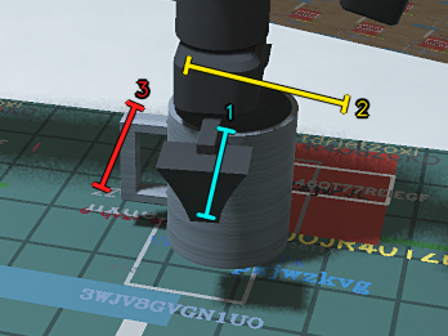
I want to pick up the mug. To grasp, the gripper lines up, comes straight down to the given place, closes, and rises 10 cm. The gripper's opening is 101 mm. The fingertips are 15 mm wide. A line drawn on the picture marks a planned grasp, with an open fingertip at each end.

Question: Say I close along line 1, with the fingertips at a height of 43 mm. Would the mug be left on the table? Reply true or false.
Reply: false
